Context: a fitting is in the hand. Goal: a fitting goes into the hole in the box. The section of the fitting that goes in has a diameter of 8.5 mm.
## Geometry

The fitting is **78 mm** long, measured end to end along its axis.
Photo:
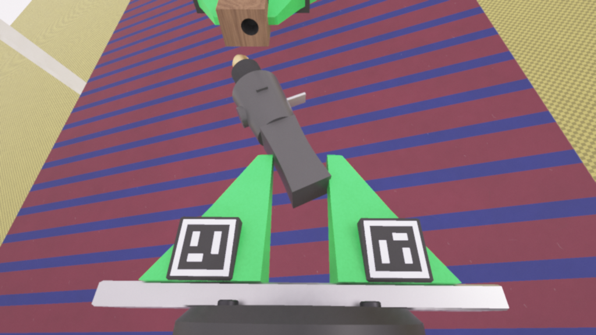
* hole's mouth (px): (249, 27)
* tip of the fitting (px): (239, 59)
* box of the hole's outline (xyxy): [240, 18, 258, 35]
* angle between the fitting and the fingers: 26 degrees
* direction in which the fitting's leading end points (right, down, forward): [-0.43, -0.79, 0.45]
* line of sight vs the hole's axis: 33 degrees
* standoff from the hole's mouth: 28.4 mm
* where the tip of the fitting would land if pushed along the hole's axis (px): (245, 25)
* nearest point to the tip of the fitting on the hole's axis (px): (243, 61)
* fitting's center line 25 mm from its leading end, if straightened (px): (231, 96)
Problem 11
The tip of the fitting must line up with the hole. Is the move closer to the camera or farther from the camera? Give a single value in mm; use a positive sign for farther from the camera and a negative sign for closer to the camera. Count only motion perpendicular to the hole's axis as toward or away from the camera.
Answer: 0.3
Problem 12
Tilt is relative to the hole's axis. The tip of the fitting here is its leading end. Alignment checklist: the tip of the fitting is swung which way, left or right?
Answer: left
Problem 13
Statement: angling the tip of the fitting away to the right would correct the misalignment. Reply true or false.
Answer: true
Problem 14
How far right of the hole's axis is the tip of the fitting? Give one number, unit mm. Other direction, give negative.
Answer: -2.4
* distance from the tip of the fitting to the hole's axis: 2.4 mm
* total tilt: 26 degrees
